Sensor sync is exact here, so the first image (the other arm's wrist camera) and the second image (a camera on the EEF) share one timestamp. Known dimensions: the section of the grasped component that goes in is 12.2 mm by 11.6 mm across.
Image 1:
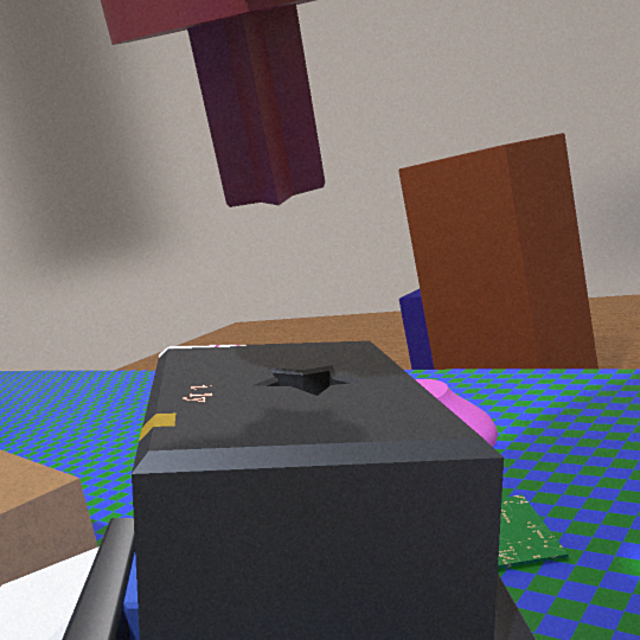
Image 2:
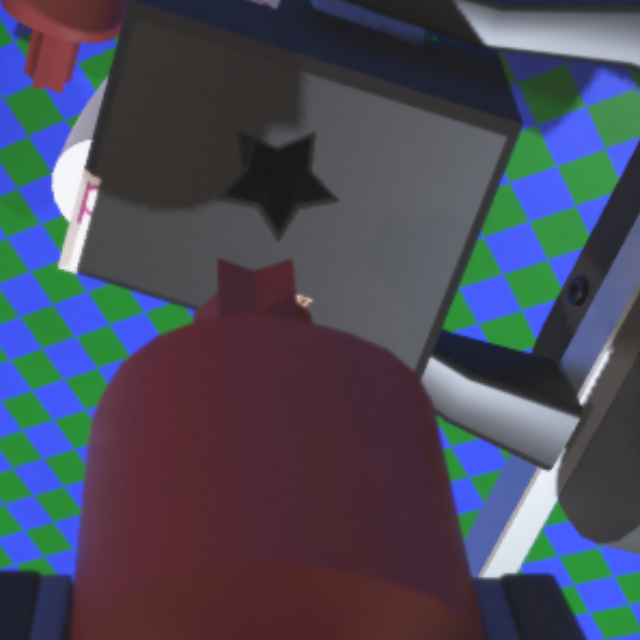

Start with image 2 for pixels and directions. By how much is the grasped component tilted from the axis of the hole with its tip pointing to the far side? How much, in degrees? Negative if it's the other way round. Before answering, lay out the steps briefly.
Tip at x=253, y=296
30 mm back along its center line: x=266, y=528
If it were straight, that would be at x=215, y=454
The difference has a component of 68.6 px to the far side
At about 10.47 px/mm, that's 68.6 / 10.47 = 6.6 mm
Its rear end leans asin(6.6 / 30) = 13° that way, so its tip points to the near side
Answer: -13

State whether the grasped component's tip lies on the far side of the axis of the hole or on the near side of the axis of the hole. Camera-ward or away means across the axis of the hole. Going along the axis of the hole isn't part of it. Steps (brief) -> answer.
Image 2: tip at x=253, y=296, hole at x=277, y=181
Image 1: tip at x=275, y=194, hole at x=306, y=378
Let g be the gap along the axis, d the offset away from image 2's camera, and s the offset to the right in image 2
s ≈ 0.3 mm
In image 2 it looks 12.0 mm out along the axis: 0.34 g + 0.94 d = 12.0
In image 1 it looks 22.5 mm out along the axis: 0.96 g - 0.06 d - 0.26 s = 22.5
Solving: g = 23.8 mm, d = 4.2 mm
Answer: far side

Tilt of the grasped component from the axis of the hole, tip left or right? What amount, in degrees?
left, 11°

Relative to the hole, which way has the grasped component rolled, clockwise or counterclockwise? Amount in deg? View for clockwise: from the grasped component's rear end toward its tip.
clockwise, 4°

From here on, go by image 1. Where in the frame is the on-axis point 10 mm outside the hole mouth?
x=306, y=302

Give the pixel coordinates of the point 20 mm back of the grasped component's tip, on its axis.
x=241, y=20

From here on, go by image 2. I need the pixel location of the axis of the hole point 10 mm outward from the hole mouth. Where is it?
x=270, y=211

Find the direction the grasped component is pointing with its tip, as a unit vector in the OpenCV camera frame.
[-0.03, -0.57, 0.82]

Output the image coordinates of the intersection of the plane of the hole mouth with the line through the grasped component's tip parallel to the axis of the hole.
x=272, y=213

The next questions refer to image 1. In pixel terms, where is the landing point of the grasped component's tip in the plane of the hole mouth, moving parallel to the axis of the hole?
x=276, y=380
